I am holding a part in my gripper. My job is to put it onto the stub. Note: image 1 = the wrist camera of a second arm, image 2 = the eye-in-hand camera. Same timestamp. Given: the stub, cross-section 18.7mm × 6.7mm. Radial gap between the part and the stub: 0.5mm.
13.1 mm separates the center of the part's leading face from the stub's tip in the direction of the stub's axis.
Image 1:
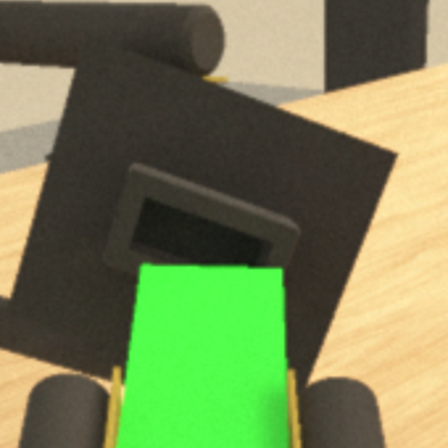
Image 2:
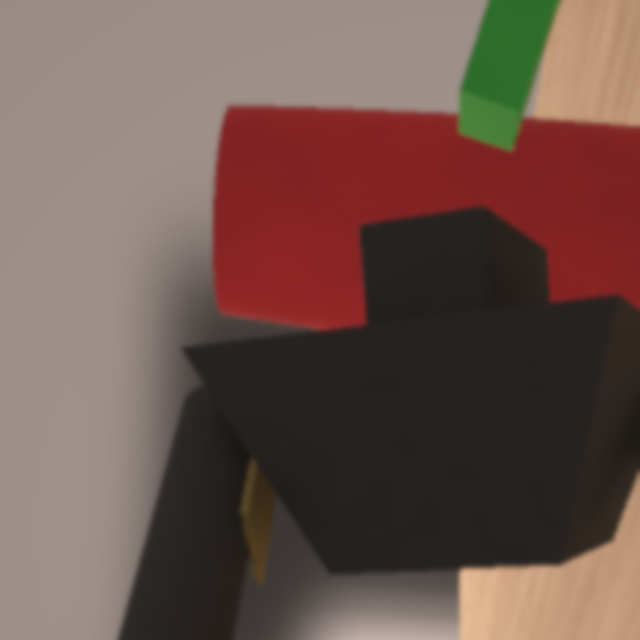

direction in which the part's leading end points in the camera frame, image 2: [-0.07, -1.00, -0.06]
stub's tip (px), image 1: [211, 288]
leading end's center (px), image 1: [201, 245]
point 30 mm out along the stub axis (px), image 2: [404, 379]

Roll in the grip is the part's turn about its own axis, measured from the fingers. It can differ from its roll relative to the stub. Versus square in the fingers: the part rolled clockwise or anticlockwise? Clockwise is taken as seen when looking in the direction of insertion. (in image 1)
anticlockwise
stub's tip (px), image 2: [487, 123]
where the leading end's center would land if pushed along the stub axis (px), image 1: [197, 295]

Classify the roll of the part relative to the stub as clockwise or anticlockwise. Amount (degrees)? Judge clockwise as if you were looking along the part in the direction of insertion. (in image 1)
anticlockwise, 18.9°

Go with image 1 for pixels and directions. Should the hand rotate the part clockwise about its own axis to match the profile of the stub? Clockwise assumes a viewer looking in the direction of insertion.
yes

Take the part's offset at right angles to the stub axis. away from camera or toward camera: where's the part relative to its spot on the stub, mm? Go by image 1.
away from camera, 1 mm

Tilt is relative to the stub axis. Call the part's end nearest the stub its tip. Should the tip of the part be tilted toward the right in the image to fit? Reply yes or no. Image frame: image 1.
no

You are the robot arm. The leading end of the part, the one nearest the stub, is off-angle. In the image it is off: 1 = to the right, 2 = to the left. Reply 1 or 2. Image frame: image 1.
1
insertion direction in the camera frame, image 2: [0.32, -0.94, -0.12]
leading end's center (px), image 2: [459, 237]

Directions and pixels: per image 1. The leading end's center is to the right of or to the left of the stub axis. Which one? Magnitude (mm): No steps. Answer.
left, 2 mm
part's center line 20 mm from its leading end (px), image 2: [472, 416]
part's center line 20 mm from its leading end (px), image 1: [196, 229]
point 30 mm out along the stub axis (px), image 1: [216, 183]

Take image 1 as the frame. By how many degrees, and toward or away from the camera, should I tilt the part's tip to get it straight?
22.8 degrees, away from the camera.

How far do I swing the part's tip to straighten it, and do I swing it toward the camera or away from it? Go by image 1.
22.8°, away from the camera
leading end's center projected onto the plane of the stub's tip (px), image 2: [497, 122]
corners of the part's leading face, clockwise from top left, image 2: [354, 224], [486, 203], [548, 248], [439, 263]
